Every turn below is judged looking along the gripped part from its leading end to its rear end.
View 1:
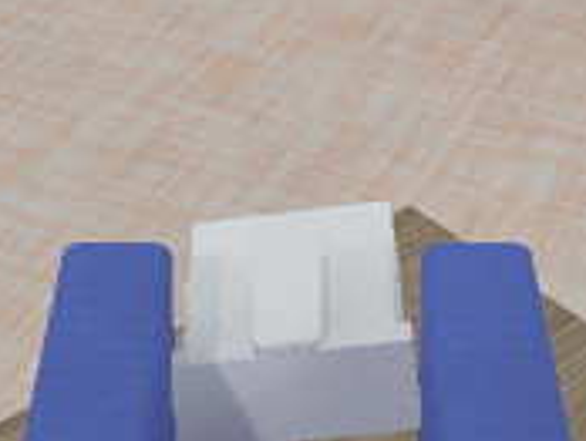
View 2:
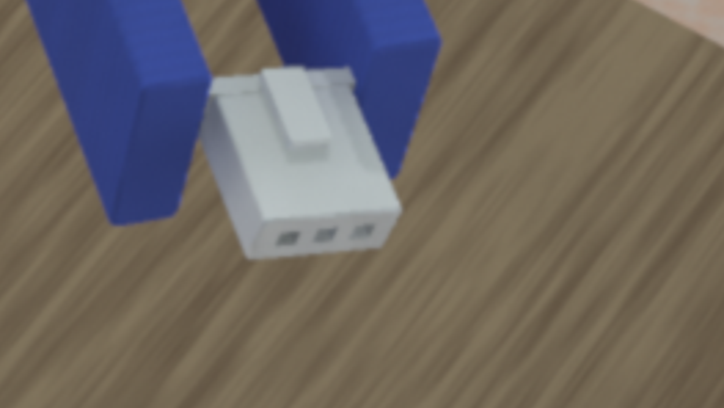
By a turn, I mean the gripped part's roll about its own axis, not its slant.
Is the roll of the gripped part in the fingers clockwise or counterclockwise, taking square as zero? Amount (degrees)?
clockwise, 8 degrees

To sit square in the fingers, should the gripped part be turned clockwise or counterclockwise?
counterclockwise
